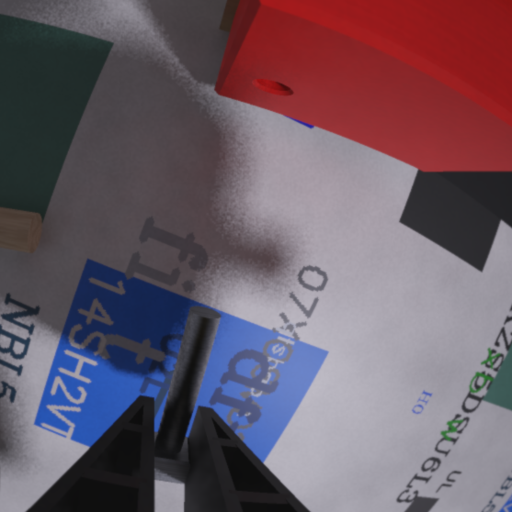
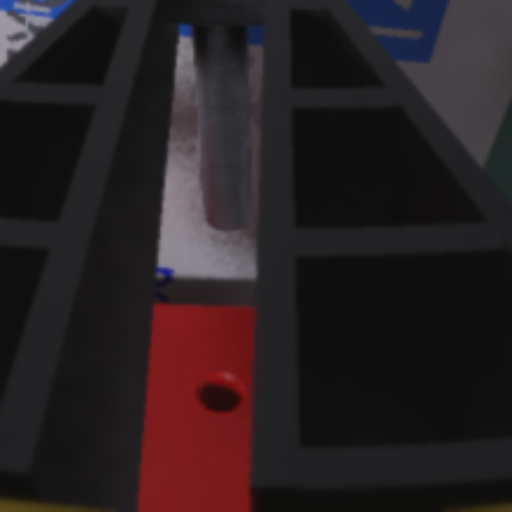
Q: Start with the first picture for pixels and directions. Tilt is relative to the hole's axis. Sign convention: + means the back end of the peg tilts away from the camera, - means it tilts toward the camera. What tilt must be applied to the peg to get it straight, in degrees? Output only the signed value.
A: -2.0
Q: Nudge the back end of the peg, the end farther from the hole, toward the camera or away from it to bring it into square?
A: Toward the camera
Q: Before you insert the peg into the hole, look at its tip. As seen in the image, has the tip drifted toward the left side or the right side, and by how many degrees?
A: The left side, 2.1 degrees
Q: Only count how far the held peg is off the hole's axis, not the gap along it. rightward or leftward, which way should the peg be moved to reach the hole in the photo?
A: rightward
